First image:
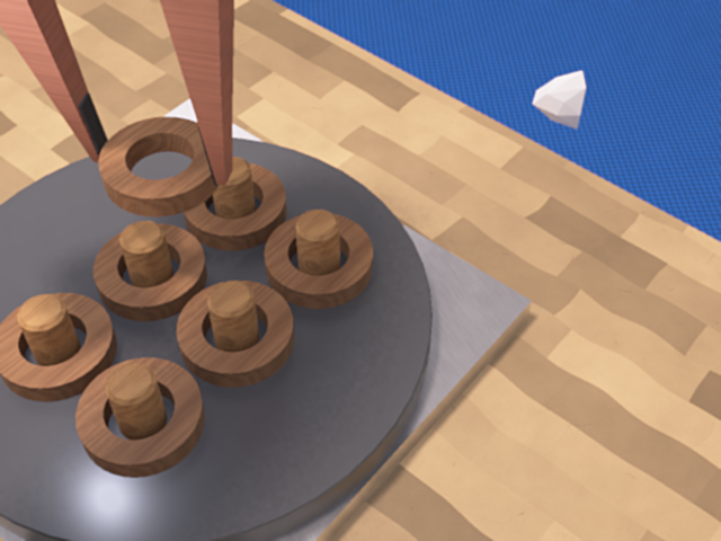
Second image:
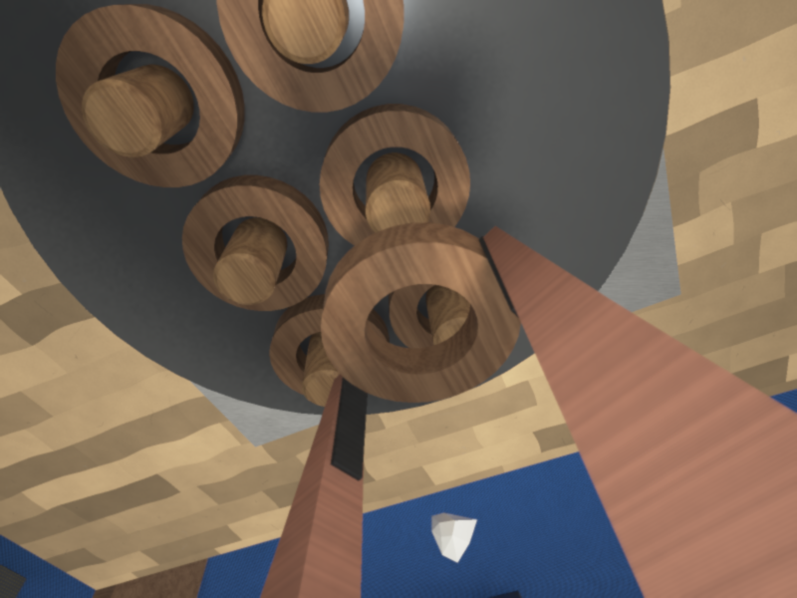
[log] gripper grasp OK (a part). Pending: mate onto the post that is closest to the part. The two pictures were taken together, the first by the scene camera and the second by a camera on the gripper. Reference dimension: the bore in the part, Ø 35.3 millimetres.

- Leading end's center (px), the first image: (163, 174)
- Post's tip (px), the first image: (141, 234)
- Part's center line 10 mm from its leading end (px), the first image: (160, 160)
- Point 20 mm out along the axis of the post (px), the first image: (134, 208)
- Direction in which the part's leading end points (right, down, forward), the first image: [-0.01, 0.65, 0.76]
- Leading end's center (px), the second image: (417, 307)
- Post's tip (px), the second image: (398, 214)
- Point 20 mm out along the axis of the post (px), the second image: (401, 238)
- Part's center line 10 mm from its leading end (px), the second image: (420, 325)
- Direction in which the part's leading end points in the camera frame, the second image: [-0.05, -0.56, 0.83]
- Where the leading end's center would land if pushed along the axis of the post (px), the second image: (410, 260)
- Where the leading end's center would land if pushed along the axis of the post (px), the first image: (173, 217)
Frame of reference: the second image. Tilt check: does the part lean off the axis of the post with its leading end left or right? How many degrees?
0°
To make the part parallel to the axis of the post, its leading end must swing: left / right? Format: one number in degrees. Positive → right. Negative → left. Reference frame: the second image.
0
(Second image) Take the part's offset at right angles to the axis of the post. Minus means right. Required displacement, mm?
2 mm
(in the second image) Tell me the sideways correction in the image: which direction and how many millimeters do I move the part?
Left, 2 mm
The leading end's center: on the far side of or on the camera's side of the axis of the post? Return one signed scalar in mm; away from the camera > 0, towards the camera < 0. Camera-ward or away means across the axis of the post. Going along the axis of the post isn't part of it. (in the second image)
20
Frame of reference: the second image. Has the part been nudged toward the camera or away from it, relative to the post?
Away from it
